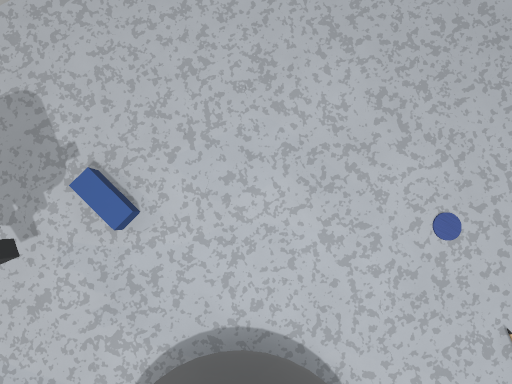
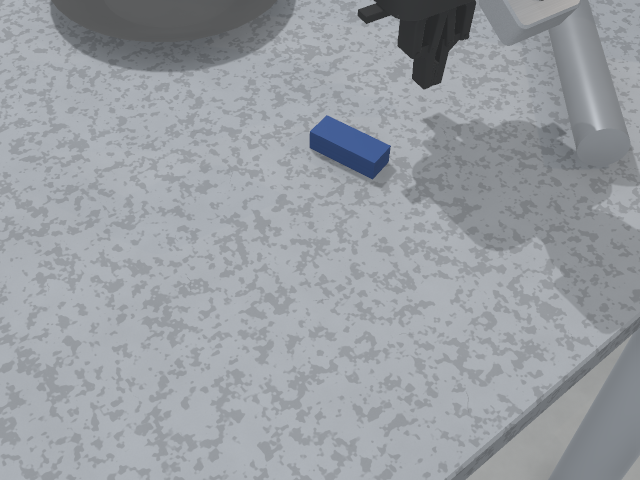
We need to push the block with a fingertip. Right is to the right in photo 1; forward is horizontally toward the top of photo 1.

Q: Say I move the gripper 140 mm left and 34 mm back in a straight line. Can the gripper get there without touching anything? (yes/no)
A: no
